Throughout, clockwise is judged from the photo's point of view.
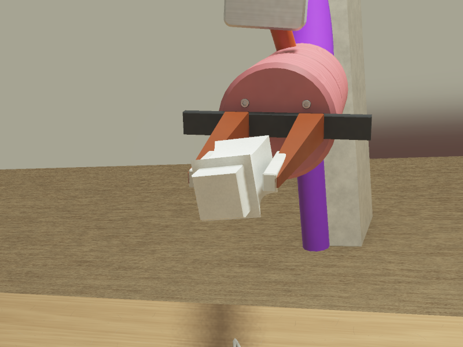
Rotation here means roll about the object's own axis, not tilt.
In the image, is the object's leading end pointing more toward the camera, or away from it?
toward
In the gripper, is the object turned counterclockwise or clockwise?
counterclockwise
